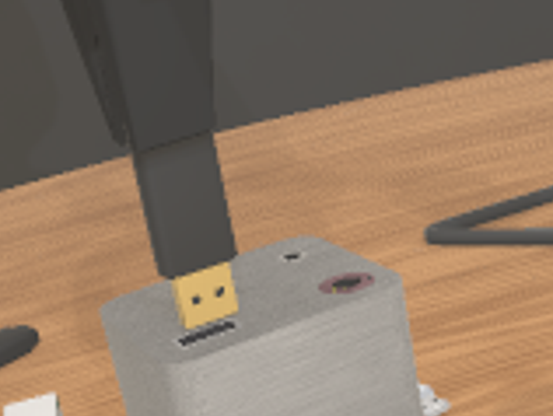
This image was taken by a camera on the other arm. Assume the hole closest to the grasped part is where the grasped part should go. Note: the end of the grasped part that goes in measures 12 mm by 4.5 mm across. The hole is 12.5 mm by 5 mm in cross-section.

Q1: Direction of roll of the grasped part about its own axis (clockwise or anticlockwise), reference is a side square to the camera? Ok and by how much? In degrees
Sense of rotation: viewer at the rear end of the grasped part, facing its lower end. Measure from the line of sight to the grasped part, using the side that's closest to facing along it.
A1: Unclear from this view: probably between 9.0° clockwise and 20.0° anticlockwise. A closer look or another angle would help.
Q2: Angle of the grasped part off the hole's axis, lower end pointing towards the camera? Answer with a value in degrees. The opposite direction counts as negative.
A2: 0.0
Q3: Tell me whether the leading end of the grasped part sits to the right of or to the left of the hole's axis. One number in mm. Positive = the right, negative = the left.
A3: 1.3
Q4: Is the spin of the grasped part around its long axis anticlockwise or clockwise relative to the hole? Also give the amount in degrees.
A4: Hard to tell from this view: somewhere between 24.0° clockwise and 5.0° anticlockwise. I'd look again from closer, or from another side.
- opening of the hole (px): [207, 333]
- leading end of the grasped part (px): [209, 318]
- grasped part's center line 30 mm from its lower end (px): [180, 183]
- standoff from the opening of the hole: 1.5 mm
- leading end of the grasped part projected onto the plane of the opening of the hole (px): [211, 324]
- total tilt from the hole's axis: 0.0°
